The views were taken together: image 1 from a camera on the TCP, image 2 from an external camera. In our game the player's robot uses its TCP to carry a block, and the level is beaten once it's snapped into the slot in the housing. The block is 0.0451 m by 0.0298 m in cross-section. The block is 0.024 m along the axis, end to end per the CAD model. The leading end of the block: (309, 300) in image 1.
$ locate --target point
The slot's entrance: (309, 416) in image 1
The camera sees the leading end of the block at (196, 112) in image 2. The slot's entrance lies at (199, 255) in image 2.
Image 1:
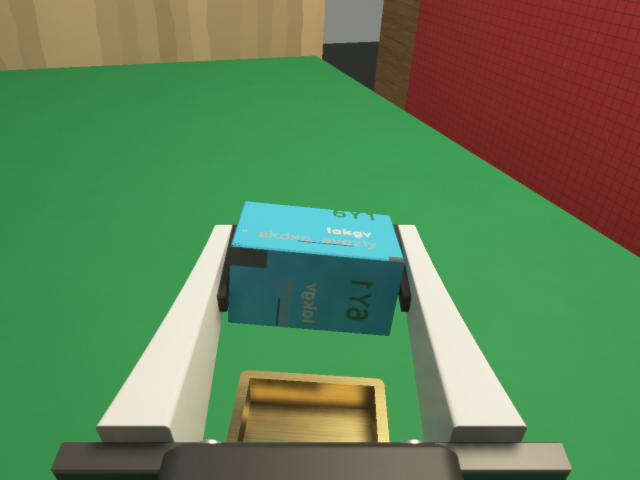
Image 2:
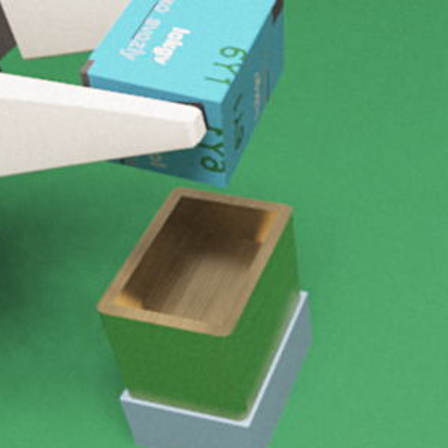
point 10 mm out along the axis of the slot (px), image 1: (311, 396)
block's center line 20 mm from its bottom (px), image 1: (316, 242)
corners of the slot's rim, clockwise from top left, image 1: (249, 377), (374, 386), (379, 460), (235, 451)
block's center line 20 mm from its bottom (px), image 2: (189, 40)
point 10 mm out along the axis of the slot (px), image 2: (193, 228)
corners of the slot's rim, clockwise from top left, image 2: (181, 195), (278, 212), (220, 325), (112, 303)
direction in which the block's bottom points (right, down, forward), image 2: [-0.09, 0.60, 0.79]
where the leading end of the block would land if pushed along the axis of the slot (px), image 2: (222, 253)
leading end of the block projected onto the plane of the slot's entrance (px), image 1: (303, 402)
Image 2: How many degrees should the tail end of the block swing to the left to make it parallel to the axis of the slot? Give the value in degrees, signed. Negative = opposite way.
4
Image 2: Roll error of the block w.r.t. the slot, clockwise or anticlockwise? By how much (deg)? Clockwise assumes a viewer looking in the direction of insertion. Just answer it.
anticlockwise, 2 deg
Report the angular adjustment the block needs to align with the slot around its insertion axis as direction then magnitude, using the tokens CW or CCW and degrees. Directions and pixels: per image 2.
CW 2
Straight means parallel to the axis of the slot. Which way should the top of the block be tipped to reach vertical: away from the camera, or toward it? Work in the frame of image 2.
away
